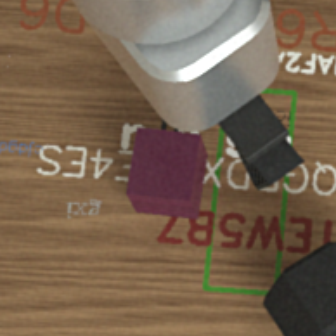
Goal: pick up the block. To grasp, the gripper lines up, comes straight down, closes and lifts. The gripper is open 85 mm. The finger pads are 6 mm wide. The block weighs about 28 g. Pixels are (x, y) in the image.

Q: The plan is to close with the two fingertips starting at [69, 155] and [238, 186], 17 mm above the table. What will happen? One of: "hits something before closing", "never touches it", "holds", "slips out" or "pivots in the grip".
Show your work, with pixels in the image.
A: Way in: clear.
The fingers overlap it by 12 mm from their tips.
Width at the pads: 31 mm
Once gripped, the pads press on it head-on.
Weight: about 28 g
Center of mass: [167, 173], 1 mm horizontally from the middle of where it's gripped
The pads can hold that.
Answer: holds
